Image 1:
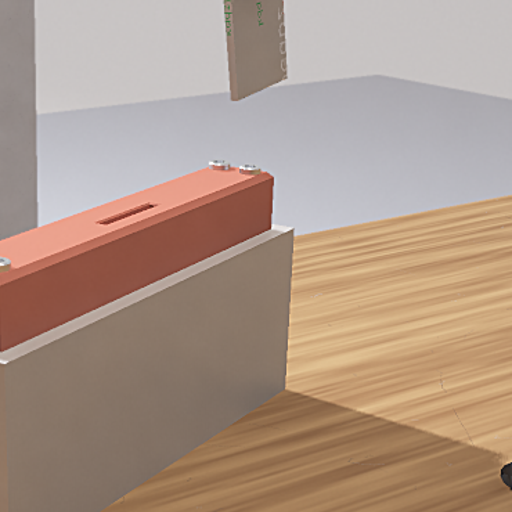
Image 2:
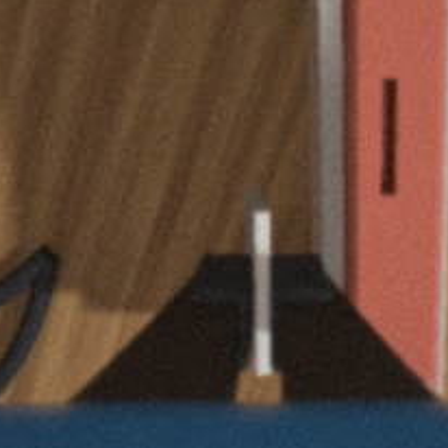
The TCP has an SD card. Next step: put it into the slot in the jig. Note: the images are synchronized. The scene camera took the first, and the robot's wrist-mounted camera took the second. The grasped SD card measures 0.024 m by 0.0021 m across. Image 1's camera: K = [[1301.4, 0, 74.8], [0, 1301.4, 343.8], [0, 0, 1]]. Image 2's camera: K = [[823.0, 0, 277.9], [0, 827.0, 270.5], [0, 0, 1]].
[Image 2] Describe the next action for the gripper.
Tilt the SD card's tail end 4° left and 6° down in the image, pivoting on its leading end. Shift the SD card 29.0 mm right and 15.1 mm up in the image. Then guide it straight in.
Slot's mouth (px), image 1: (128, 213)
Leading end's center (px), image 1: (259, 89)
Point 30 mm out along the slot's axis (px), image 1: (129, 98)
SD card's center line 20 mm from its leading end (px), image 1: (254, 7)
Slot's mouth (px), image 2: (388, 138)
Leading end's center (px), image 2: (251, 252)
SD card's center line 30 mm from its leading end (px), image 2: (261, 292)
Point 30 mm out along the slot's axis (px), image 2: (412, 165)
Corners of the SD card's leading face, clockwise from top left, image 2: (244, 185), (256, 185), (257, 316), (246, 316)
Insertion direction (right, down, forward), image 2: [-0.02, -0.31, 0.95]
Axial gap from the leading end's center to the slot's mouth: 33.2 mm
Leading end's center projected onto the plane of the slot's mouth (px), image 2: (253, 207)
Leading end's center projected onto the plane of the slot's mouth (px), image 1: (254, 218)

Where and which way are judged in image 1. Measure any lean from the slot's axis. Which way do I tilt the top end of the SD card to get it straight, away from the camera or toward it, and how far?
Away from the camera, 3 degrees

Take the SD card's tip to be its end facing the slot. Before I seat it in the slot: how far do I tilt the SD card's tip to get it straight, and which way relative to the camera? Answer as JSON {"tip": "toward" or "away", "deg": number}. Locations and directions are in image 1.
{"tip": "toward", "deg": 3}

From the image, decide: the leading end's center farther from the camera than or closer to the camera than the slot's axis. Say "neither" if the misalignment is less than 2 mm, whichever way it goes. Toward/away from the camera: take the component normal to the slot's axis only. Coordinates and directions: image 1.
Closer

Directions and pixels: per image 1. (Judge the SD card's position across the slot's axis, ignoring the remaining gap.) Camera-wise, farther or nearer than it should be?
Nearer

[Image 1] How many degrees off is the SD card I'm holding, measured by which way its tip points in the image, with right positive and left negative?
6°

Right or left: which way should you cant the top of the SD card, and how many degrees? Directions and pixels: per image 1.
Right, 6 degrees
